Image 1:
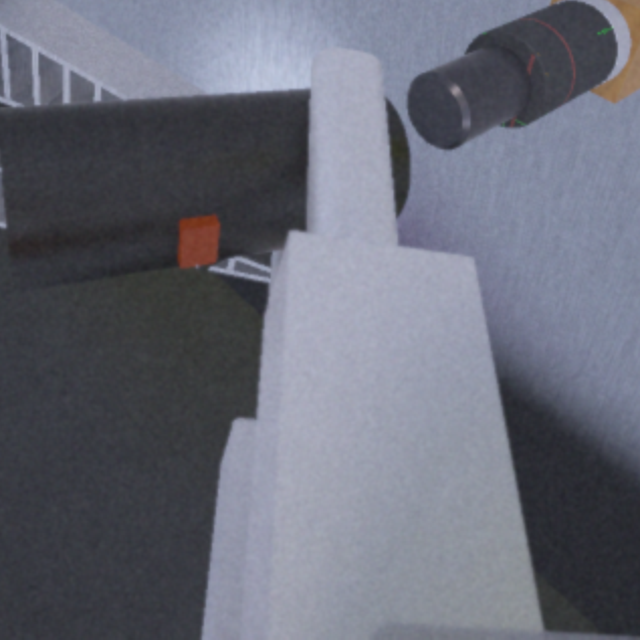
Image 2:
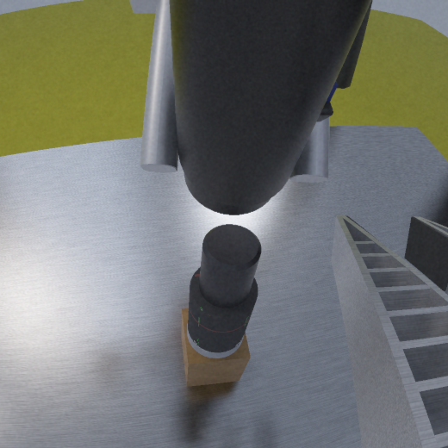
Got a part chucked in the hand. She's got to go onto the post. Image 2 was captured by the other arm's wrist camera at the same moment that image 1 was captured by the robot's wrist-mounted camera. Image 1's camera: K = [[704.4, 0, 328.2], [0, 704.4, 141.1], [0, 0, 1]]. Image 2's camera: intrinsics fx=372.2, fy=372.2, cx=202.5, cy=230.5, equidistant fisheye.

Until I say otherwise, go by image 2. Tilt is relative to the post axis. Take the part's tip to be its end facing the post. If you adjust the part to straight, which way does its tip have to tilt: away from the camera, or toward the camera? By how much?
Toward the camera, 20.5 degrees
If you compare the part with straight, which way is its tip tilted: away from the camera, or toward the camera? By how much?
Away from the camera, 20.5 degrees
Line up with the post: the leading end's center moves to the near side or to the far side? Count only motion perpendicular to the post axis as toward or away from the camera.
Near side
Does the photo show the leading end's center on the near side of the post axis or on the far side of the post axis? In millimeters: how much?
6.1 mm to the far side
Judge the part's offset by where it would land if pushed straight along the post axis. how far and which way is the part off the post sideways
4.3 mm left
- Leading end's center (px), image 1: (378, 157)
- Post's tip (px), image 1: (433, 113)
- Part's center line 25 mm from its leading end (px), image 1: (277, 168)
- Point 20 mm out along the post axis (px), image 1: (381, 138)
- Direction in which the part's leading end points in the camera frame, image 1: [0.91, -0.09, 0.40]
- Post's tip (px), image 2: (232, 243)
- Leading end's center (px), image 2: (231, 171)
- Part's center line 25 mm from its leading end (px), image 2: (240, 126)
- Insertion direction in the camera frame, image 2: [-0.06, 0.64, 0.76]
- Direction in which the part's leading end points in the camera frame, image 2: [-0.03, 0.34, 0.94]
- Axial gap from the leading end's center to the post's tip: 28.8 mm
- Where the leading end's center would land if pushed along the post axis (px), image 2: (223, 229)
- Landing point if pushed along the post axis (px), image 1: (456, 118)
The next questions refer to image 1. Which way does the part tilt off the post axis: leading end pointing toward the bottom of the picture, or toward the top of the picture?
Down
